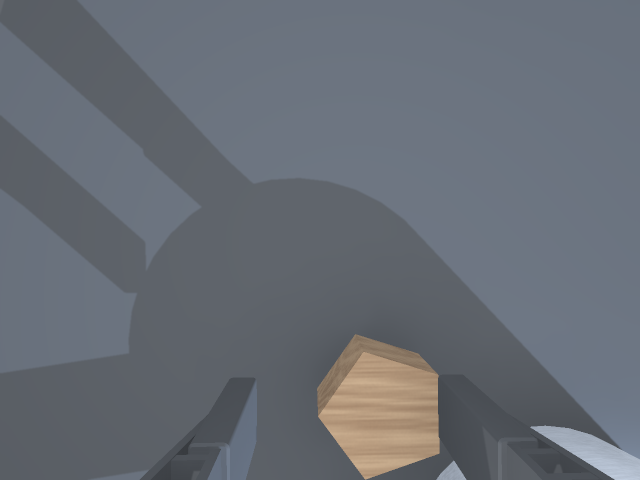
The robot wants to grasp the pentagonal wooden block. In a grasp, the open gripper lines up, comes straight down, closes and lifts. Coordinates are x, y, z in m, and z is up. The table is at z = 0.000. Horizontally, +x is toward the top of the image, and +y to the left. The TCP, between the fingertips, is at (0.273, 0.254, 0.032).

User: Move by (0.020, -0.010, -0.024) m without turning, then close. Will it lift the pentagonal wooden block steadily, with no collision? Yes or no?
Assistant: No

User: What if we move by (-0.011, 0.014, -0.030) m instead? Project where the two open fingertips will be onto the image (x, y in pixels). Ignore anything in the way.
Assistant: (230, 405) and (375, 403)
